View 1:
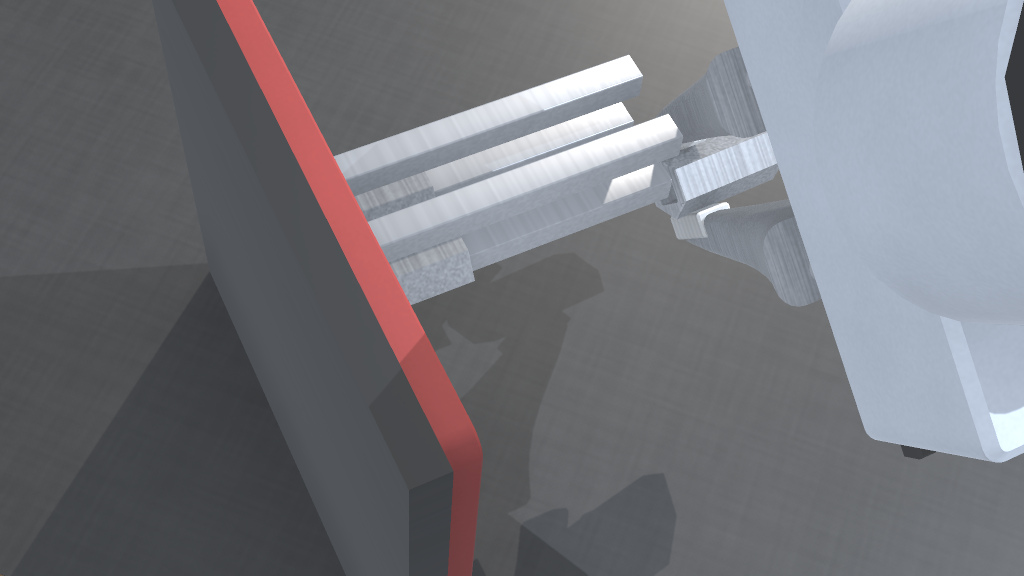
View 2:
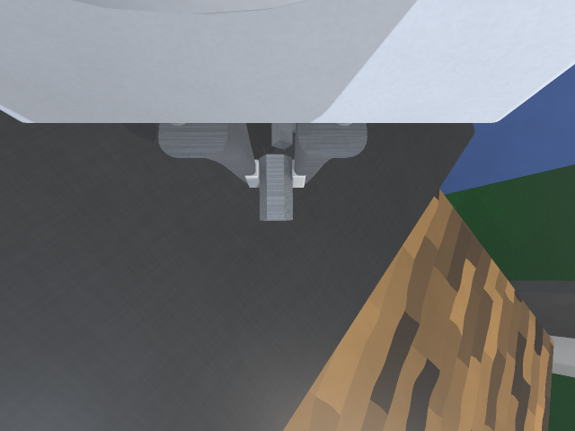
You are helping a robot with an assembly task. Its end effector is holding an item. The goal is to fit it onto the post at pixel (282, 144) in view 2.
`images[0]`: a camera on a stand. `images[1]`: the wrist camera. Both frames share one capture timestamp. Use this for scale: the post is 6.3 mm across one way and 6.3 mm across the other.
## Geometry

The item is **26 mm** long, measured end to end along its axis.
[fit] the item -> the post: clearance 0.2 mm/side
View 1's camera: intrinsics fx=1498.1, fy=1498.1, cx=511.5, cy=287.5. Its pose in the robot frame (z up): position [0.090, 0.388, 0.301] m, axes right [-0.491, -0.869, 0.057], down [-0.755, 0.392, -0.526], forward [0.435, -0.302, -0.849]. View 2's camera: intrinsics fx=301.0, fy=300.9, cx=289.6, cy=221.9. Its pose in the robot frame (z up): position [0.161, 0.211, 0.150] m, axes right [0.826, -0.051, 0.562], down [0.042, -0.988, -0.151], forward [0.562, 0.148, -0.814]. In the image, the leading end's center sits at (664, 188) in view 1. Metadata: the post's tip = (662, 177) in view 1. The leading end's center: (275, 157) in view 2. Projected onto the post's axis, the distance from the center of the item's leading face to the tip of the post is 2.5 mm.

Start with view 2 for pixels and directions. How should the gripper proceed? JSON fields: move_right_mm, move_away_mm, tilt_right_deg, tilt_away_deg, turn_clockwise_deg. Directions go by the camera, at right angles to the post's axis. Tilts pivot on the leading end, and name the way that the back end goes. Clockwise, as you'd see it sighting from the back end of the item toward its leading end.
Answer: {"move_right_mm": 2.6, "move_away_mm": -6.8, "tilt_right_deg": -1, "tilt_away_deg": -8, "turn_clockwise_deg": 34}
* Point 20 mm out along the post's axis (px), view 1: (746, 146)
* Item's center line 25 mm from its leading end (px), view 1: (757, 151)
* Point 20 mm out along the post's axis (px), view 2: (281, 193)
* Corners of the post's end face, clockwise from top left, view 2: (271, 145), (279, 140), (293, 144), (284, 149)
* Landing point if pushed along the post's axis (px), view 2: (275, 151)
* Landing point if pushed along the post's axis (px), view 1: (654, 192)
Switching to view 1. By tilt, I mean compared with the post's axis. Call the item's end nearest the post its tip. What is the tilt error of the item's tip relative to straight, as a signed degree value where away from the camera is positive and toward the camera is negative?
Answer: -8°
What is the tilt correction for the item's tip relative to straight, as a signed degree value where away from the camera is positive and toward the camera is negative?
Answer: +8°
